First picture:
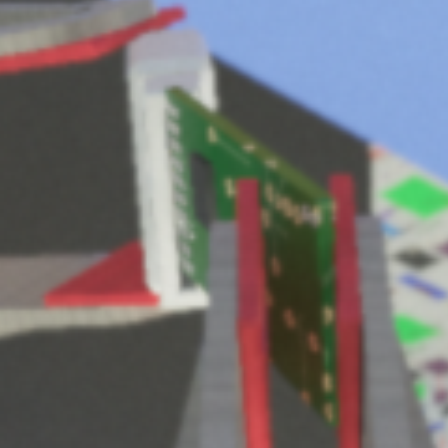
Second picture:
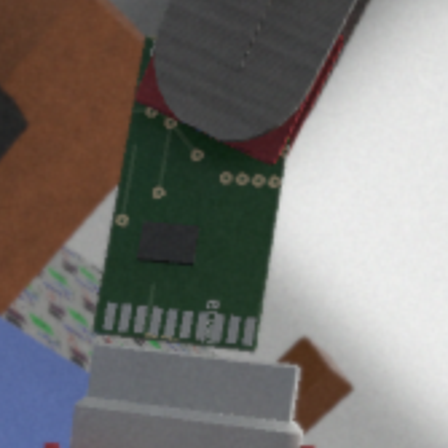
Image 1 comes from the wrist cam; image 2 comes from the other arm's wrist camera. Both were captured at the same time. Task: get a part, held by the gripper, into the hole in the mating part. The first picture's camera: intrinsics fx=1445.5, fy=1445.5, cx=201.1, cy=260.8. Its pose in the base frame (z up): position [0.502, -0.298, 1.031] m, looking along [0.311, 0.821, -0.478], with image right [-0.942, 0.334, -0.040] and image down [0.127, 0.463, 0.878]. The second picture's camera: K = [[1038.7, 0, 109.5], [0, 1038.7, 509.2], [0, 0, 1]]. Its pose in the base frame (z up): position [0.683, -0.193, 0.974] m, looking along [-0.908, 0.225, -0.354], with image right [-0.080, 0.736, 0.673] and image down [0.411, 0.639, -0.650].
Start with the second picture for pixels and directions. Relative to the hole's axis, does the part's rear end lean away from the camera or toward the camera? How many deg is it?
16° away

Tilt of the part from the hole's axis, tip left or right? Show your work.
Tip at (173, 341)
20 mm back along its center line: (197, 195)
If it were straight, that would be at (193, 181)
The difference has a component of 6.0 px right
At about 7.84 px/mm, that's 6.0 / 7.84 = 0.8 mm
Its rear end leans asin(0.8 / 20) = 2° that way, so its tip points left
Answer: Left
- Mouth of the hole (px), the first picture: (181, 202)
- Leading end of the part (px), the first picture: (180, 178)
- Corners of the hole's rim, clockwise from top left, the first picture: (165, 110), (183, 109), (196, 290), (179, 291)
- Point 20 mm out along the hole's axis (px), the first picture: (188, 269)
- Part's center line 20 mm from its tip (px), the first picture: (242, 235)
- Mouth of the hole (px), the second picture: (196, 353)
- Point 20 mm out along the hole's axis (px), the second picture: (217, 192)
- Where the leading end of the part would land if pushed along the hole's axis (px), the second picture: (172, 351)
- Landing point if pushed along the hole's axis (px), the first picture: (179, 175)

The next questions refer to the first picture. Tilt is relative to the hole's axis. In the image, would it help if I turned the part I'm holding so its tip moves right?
Yes

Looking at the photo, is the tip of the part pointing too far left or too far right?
It's pointing too far left.
